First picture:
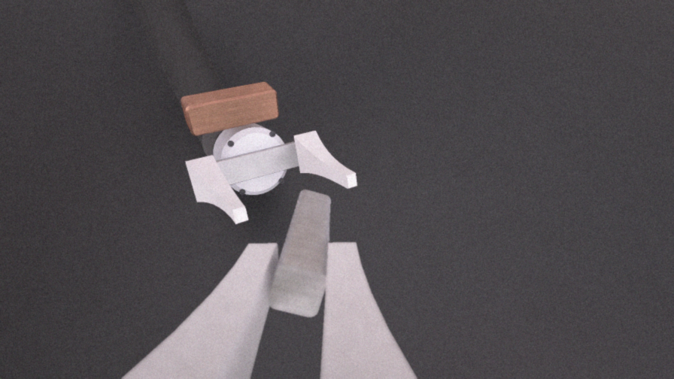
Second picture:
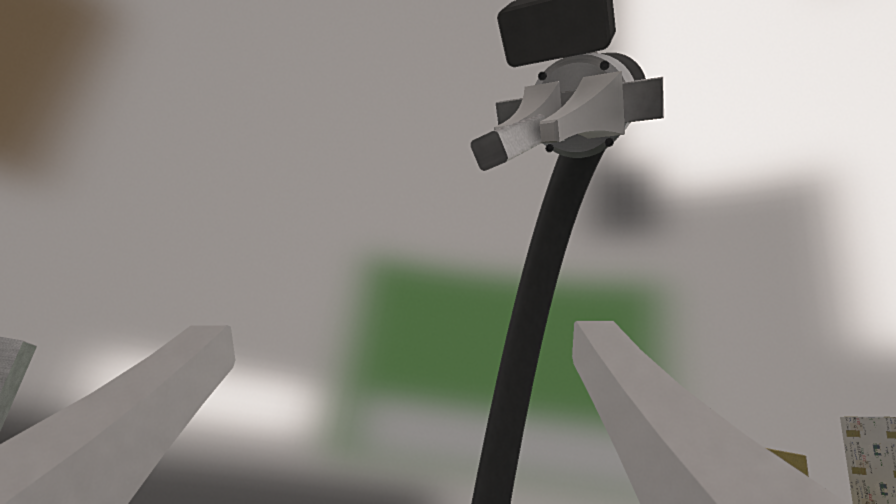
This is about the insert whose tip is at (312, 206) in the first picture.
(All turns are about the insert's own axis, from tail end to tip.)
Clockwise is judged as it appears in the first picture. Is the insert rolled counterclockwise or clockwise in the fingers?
clockwise
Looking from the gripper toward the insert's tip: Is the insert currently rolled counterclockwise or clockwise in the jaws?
clockwise
